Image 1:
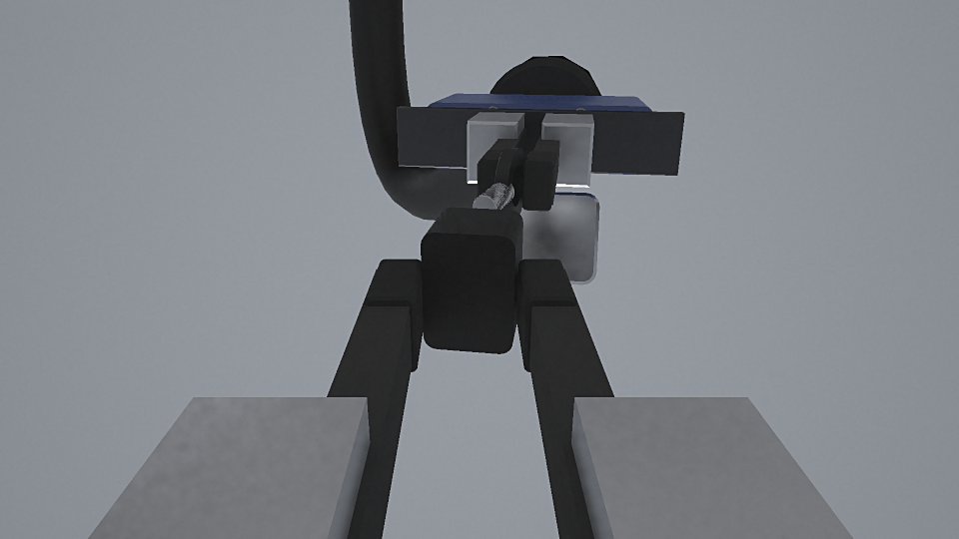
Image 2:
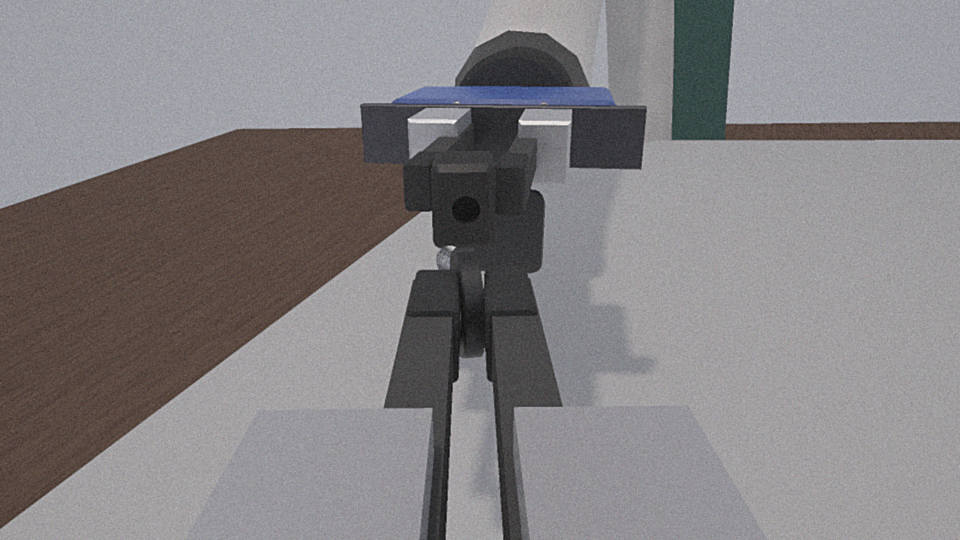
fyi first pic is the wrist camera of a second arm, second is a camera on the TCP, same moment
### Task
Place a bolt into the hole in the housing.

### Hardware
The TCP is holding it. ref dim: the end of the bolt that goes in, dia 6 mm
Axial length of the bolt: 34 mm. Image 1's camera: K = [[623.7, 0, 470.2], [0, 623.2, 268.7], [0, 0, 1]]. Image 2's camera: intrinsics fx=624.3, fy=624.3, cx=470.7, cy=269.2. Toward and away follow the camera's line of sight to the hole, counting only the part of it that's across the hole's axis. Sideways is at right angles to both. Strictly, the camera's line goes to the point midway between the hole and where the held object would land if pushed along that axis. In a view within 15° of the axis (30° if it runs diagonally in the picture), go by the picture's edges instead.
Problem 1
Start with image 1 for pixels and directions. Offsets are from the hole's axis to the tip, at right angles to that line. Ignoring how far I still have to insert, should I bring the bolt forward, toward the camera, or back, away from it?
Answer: I should bring it back.

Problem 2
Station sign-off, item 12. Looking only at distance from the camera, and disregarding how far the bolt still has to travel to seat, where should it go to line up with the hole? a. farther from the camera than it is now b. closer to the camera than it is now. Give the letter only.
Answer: a
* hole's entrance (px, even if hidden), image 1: (485, 259)
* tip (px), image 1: (484, 207)
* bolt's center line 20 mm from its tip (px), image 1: (507, 188)
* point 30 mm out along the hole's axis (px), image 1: (502, 216)
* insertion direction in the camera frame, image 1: [-0.16, 0.36, -0.92]
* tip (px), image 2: (449, 258)
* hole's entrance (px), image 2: (466, 210)
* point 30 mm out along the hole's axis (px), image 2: (465, 251)
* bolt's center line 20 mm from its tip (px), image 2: (463, 294)
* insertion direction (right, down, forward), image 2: [0.00, -0.37, 0.93]
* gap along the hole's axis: 24.2 mm
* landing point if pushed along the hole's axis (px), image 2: (451, 224)
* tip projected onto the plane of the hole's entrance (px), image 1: (467, 240)

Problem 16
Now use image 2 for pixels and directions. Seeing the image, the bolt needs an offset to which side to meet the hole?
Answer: The right

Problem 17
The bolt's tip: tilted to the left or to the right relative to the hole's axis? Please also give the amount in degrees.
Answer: 9° left

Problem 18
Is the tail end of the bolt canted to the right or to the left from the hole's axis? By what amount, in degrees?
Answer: 9° right
